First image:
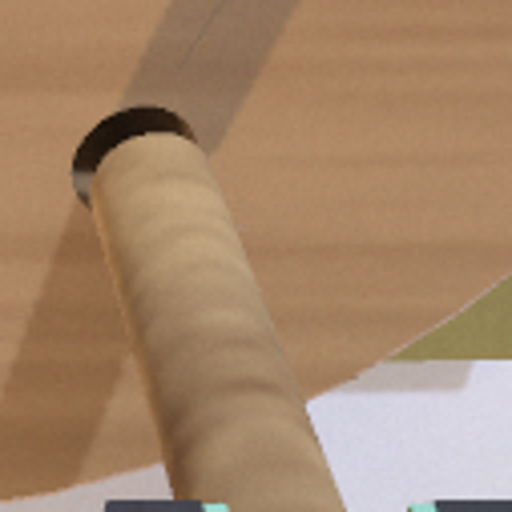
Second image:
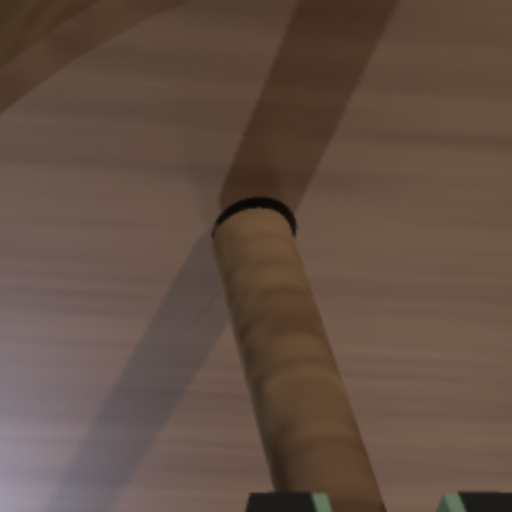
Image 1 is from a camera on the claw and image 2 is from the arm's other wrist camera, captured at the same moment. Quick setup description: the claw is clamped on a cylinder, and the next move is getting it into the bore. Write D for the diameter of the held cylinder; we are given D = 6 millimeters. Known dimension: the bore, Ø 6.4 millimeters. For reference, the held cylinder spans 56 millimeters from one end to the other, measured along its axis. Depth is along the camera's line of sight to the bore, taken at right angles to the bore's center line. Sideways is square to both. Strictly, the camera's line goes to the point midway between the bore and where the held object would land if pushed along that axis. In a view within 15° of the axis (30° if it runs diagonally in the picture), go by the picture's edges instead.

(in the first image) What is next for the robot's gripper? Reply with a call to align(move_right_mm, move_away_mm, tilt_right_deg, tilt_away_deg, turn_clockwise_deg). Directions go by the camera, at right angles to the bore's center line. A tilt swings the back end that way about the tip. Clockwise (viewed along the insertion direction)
align(-0.2, -0.6, 5, 3, 0)

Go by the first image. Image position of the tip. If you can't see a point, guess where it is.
(151, 187)

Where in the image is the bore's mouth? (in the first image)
(134, 163)

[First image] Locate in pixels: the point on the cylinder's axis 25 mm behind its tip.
(252, 490)

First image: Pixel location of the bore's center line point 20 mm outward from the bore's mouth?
(253, 388)

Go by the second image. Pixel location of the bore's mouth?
(254, 232)

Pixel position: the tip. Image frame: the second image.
(251, 241)

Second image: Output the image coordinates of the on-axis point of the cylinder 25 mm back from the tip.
(324, 485)

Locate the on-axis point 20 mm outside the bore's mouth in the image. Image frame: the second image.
(280, 412)

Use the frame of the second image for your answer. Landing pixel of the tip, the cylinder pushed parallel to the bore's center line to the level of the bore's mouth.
(249, 227)

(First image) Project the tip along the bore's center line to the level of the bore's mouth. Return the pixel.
(141, 170)

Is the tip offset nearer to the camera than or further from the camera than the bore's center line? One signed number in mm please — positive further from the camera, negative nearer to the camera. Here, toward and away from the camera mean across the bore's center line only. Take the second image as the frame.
-0.5

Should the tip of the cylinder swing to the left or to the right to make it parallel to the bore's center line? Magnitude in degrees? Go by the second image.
Right, 5°

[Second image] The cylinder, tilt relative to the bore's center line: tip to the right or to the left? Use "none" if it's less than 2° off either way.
Left
